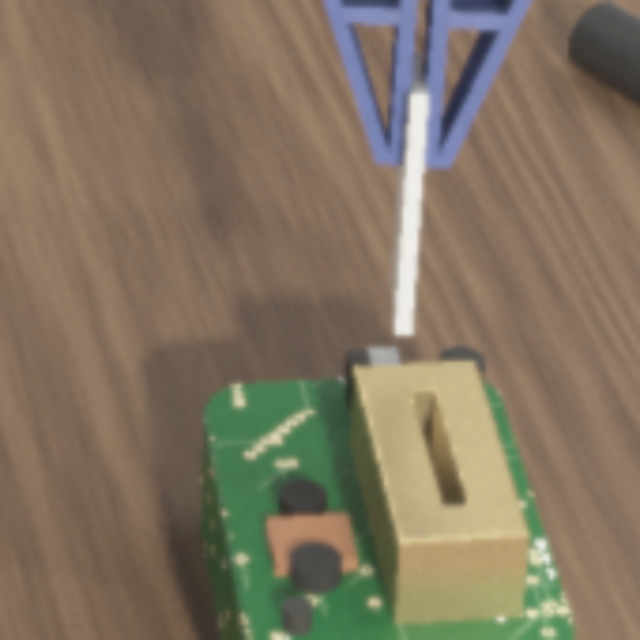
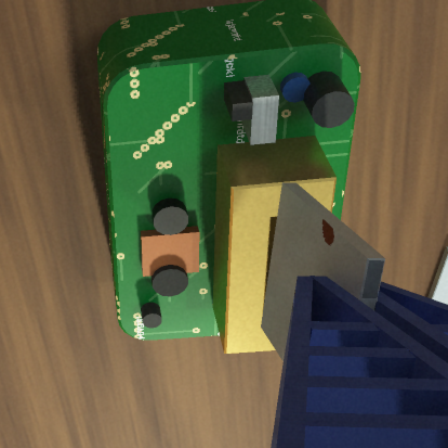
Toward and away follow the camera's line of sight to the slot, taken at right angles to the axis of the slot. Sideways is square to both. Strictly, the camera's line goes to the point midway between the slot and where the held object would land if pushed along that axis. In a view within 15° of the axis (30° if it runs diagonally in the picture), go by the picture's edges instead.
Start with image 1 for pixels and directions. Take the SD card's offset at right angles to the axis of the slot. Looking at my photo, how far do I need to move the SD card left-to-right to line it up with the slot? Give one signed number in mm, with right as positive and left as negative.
+6.3 mm

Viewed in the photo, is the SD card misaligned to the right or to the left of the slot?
Left

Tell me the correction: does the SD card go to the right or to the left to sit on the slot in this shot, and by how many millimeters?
To the right, 6.3 millimeters

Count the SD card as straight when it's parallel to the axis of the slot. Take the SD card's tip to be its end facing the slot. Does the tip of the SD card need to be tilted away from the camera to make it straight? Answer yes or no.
yes

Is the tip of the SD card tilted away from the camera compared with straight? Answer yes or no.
no

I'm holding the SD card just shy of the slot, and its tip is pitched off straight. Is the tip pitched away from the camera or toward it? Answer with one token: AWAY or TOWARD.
TOWARD

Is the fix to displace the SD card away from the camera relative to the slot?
No
